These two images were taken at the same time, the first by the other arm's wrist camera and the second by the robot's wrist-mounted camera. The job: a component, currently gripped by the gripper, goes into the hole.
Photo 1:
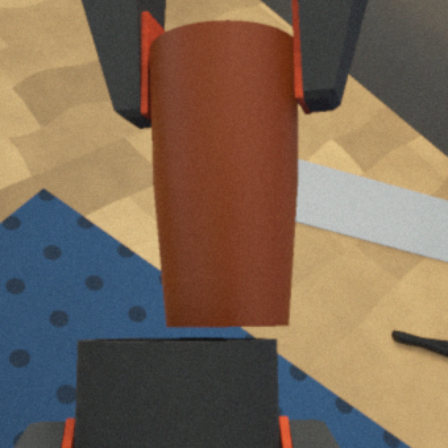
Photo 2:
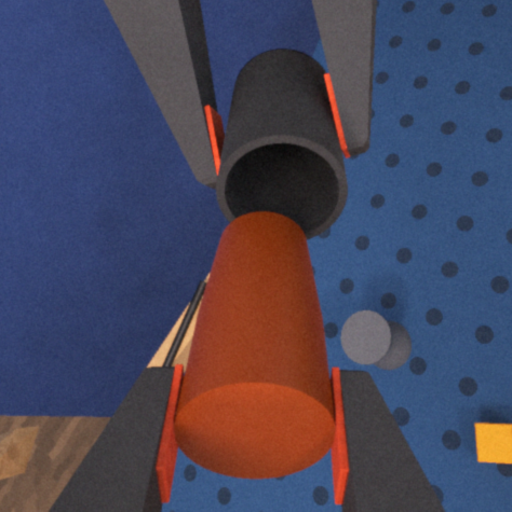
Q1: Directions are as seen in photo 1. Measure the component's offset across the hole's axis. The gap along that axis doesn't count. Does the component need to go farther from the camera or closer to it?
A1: Closer to the camera, by 11.6 mm.
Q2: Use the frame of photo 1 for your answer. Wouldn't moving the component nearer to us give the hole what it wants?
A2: Yes
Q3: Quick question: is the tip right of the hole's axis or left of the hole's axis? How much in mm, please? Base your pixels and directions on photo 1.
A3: 7.3 mm right
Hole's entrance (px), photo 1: x=178, y=339
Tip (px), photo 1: x=227, y=326
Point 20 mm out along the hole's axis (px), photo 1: x=178, y=197
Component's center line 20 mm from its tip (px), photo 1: x=225, y=199
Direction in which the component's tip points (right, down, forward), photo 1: [0.01, 0.98, -0.17]
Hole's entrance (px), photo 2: x=282, y=193
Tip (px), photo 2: x=263, y=246
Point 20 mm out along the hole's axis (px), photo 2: x=281, y=255
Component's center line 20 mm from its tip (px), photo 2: x=260, y=313
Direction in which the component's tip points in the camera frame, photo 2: [-0.02, -0.55, 0.83]
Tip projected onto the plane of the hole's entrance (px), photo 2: x=263, y=241
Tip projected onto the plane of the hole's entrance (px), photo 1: x=227, y=337
